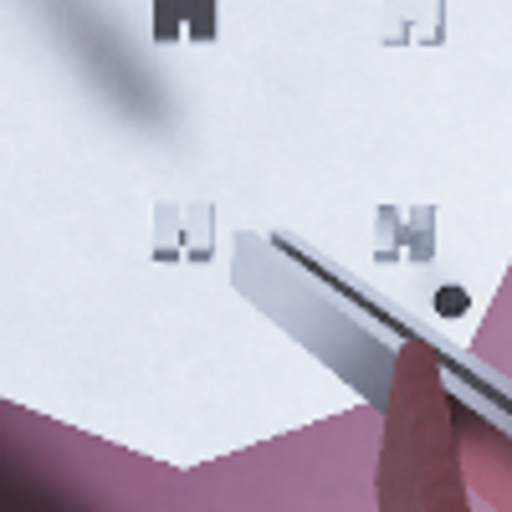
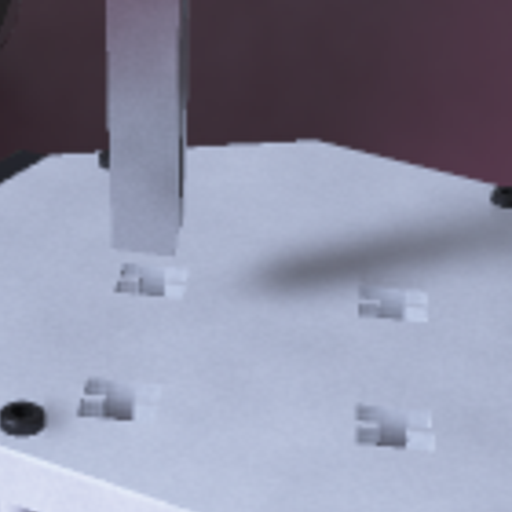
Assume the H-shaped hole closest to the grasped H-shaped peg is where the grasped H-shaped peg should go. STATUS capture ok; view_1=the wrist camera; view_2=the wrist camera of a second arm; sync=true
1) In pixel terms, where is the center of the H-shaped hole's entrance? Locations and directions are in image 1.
[182, 233]
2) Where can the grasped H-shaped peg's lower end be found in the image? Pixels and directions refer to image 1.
[257, 256]
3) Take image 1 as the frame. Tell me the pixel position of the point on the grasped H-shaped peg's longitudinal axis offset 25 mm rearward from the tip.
[340, 319]
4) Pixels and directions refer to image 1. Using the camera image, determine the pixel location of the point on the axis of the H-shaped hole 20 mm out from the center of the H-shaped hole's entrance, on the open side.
[182, 279]
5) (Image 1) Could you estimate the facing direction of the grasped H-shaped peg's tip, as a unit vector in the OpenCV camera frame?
[-0.32, -0.19, 0.93]
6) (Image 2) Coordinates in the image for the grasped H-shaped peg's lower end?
[148, 233]
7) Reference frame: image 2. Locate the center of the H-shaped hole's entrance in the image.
[152, 280]
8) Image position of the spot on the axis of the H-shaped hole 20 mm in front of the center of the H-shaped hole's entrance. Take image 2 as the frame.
[160, 129]
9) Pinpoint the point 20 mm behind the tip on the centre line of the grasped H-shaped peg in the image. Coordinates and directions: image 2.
[148, 99]
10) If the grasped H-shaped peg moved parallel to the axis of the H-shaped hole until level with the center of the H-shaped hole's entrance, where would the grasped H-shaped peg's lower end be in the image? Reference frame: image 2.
[144, 315]
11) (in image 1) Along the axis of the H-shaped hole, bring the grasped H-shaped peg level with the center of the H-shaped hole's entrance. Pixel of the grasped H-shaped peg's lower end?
[253, 232]
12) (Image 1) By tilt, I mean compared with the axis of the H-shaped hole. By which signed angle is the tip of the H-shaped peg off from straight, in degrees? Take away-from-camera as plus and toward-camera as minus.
-2°
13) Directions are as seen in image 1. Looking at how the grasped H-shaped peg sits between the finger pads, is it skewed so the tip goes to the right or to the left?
Left
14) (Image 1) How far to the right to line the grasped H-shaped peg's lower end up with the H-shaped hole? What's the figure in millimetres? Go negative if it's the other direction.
-10
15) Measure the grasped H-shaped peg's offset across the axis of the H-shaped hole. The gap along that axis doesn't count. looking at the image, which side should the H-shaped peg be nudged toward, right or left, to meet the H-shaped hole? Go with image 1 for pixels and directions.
left
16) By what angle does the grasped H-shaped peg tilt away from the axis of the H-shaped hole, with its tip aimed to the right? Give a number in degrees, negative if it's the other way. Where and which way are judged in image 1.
-19
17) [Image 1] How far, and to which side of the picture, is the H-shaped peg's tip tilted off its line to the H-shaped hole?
19° to the left
